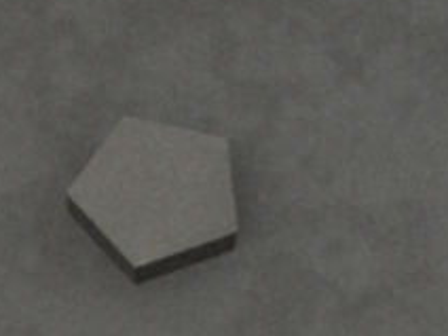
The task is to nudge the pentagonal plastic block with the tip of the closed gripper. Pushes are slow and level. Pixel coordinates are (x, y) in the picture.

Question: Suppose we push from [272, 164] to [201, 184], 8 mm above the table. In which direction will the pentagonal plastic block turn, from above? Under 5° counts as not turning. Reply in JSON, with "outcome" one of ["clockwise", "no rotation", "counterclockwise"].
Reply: {"outcome": "no rotation"}

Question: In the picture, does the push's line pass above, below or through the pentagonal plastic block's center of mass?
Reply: Through it

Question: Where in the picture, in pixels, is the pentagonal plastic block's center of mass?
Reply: [157, 197]

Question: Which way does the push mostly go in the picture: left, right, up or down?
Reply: left
